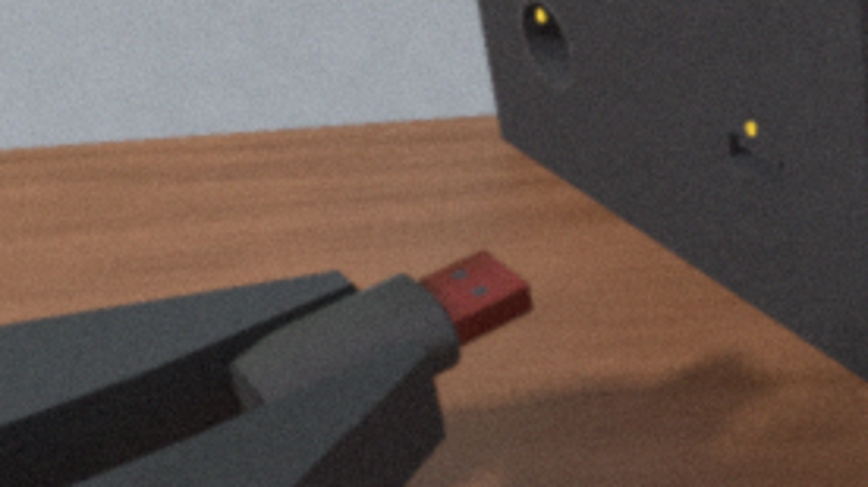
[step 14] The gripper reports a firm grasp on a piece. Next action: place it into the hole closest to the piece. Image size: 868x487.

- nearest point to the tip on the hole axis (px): [509, 280]
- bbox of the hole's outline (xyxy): [727, 129, 784, 190]
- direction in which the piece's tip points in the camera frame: [0.78, -0.35, 0.52]
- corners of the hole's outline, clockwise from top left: [727, 129], [782, 159], [784, 190], [730, 159]
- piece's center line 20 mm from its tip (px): [376, 344]
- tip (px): [508, 278]
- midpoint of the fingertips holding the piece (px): [396, 348]

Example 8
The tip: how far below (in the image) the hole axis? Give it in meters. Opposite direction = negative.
-0.0002
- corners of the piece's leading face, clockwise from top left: [483, 247], [530, 283], [535, 311], [488, 274]
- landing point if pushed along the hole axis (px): [755, 158]
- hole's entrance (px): [756, 159]
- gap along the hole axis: 0.0433 m
